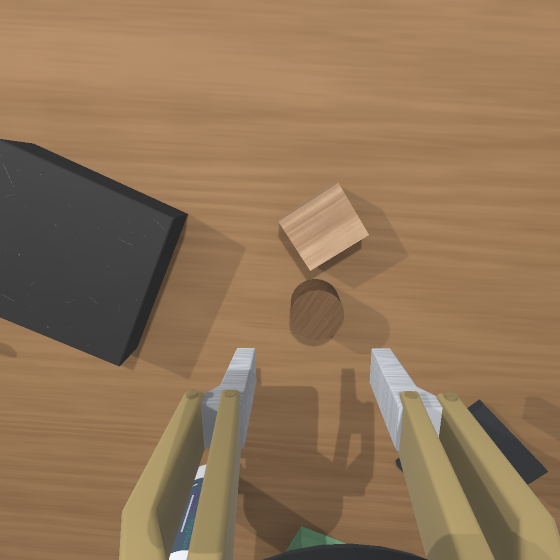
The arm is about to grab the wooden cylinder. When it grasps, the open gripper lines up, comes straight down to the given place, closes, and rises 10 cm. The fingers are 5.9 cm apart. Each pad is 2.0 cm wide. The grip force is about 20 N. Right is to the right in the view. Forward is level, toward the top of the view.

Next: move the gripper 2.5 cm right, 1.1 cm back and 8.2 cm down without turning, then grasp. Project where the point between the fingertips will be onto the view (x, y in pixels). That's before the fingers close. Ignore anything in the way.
[339, 324]

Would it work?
No.

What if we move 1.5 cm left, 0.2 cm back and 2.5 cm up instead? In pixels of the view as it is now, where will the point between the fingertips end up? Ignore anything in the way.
[281, 398]

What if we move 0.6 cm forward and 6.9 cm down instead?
[307, 308]

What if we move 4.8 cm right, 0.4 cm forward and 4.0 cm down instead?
[388, 329]

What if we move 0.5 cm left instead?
[302, 365]
